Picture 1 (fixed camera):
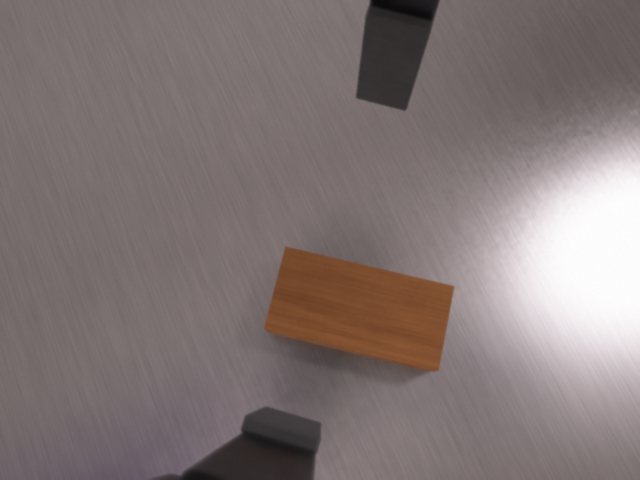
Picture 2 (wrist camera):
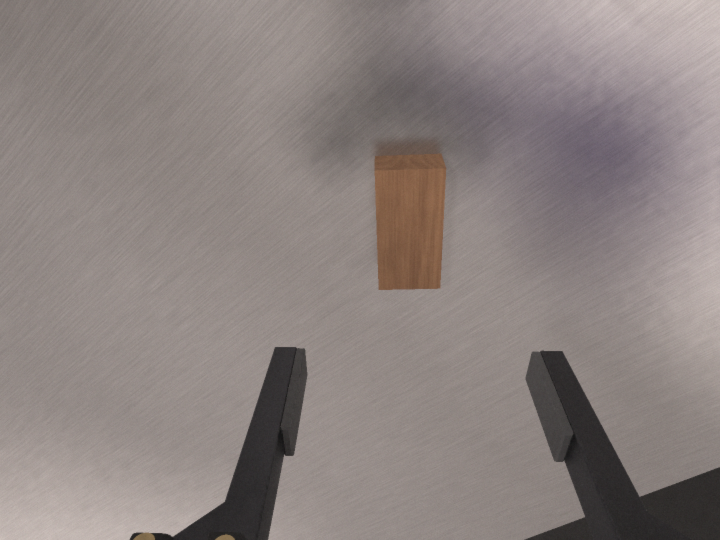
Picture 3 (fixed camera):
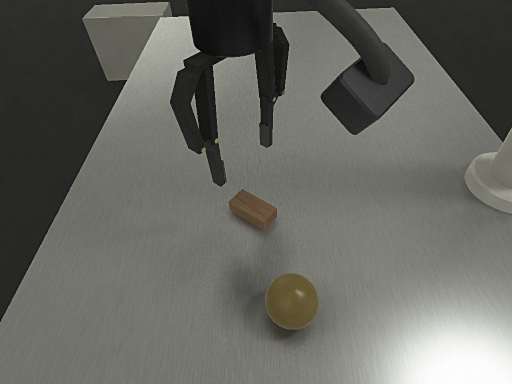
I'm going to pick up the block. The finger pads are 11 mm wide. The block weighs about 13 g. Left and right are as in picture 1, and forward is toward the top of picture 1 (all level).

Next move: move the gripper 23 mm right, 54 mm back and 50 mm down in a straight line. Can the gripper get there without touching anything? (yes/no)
yes
